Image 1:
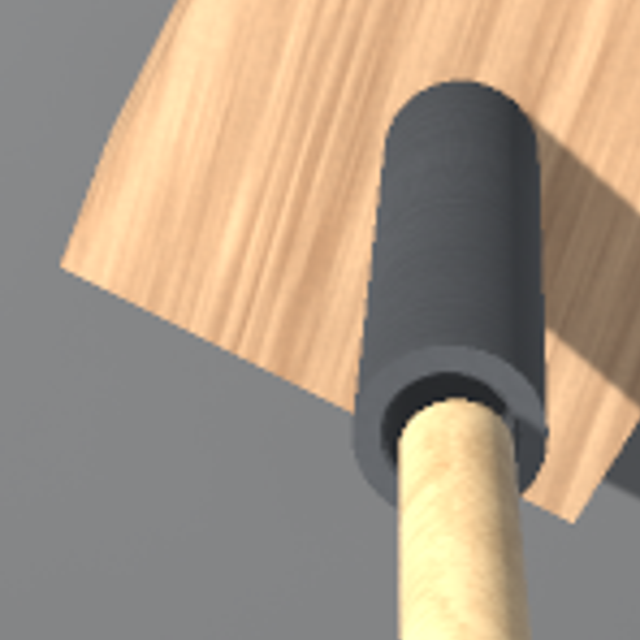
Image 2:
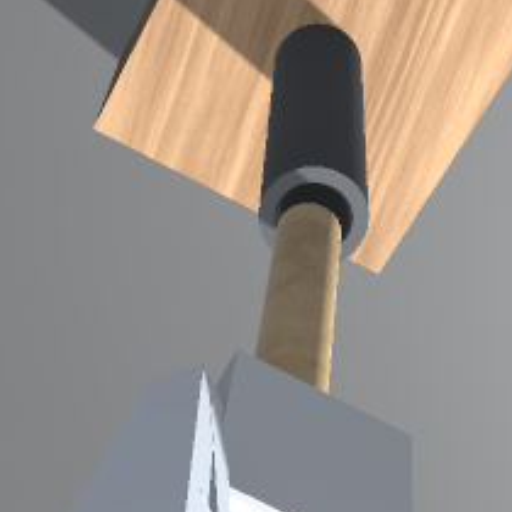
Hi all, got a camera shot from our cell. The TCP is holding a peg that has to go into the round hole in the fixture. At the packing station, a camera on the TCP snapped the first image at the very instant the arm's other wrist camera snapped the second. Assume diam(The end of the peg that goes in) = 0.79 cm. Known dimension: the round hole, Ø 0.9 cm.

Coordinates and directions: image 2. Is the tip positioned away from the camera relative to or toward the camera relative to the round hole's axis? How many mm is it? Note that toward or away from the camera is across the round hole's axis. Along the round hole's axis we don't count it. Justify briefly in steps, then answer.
Image 2: tip at [308, 233], round hole at [313, 218]
Image 1: tip at [456, 452], round hole at [450, 436]
Let g be the gap along the axis, d the offset away from image 2's camera, and s the offset to the right in image 2
s ≈ -0.5 mm
In image 2 it looks 1.8 mm out along the axis: 0.41 g + 0.91 d = 1.8
In image 1 it looks 1.1 mm out along the axis: 0.43 g - 0.9 d + 0.02 s = 1.1
Solving: g = 3.5 mm, d = 0.4 mm
=> away, 0.4 mm

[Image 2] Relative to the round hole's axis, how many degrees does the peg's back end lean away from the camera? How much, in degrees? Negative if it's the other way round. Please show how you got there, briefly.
If it were straight, the peg would be seen about 25° from end-on
It's seen about 24° from end-on
Its back end leans 25 - 24 = 1° toward the camera, so its tip points away from the camera
=> -1

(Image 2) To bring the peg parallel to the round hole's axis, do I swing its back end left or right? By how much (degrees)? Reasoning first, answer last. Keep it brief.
Tip at [308, 233]
50 mm back along its center line: [280, 454]
If it were straight, that would be at [300, 460]
The difference has a component of 20.7 px left
At about 10.79 px/mm, that's 20.7 / 10.79 = 1.9 mm
Its back end leans asin(1.9 / 50) = 2° that way, so its tip points right
=> right, 2 degrees
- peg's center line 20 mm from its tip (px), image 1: [464, 596]
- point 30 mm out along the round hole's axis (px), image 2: [310, 335]
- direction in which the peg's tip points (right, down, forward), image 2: [0.09, -0.49, 0.87]
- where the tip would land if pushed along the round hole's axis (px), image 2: [309, 221]
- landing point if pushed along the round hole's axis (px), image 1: [457, 431]

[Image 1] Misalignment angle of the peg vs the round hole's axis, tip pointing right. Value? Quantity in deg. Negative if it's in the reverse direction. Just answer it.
-2

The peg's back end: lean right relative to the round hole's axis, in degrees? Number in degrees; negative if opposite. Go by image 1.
2
